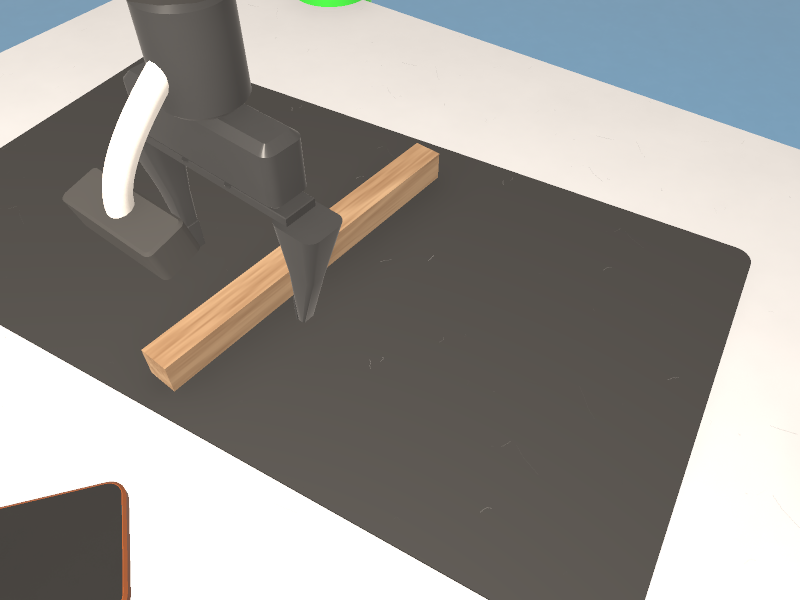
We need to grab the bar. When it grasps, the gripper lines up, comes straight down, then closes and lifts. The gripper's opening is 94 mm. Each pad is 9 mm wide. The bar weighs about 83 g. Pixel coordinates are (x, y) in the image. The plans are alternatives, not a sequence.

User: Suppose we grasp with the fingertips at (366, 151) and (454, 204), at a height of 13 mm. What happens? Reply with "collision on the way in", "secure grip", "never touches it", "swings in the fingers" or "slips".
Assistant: secure grip

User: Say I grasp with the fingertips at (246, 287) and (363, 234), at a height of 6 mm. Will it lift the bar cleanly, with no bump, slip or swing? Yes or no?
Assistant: No

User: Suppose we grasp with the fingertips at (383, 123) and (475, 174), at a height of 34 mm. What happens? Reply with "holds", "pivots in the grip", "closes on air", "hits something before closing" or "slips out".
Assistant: closes on air

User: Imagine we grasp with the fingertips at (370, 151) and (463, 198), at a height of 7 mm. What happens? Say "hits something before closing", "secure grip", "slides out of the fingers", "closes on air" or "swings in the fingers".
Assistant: secure grip

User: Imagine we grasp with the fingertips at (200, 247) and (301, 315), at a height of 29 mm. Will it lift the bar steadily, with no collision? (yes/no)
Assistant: no

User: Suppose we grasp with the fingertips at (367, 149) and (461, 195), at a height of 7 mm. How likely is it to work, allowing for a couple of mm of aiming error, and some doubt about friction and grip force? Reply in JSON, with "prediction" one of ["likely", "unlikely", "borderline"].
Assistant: {"prediction": "likely"}
